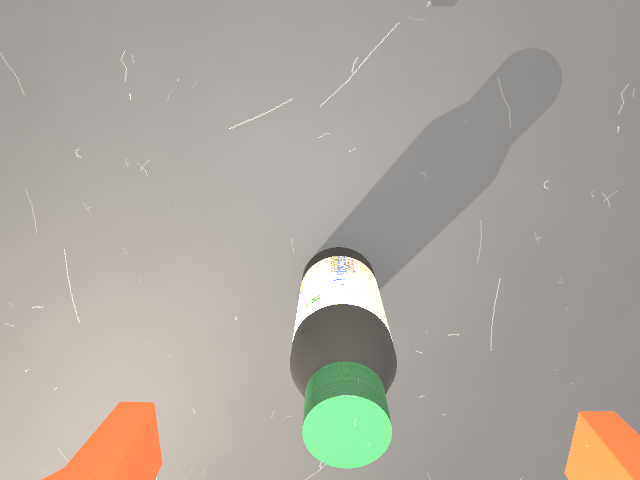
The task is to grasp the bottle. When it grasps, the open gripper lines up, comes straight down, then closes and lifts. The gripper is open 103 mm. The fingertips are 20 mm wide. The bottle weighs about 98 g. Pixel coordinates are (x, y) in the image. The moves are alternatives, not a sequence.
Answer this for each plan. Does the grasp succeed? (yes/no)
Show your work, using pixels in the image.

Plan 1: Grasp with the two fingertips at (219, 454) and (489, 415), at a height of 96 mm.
Way in: clear.
The fingers overlap it by 22 mm from their tips.
They meet a corner or a slope.
That's too steep for friction to hold.
Answer: no

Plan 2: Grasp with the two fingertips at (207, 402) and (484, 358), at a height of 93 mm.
Way in: clear.
The fingers overlap it by 25 mm from their tips.
Width at the pads: 31 mm
Once gripped, the pads press on it about 25° from head-on.
Weight: about 98 g
Center of mass: (341, 327), 1 mm horizontally from the middle of where it's gripped
The pads can hold that.
Answer: yes
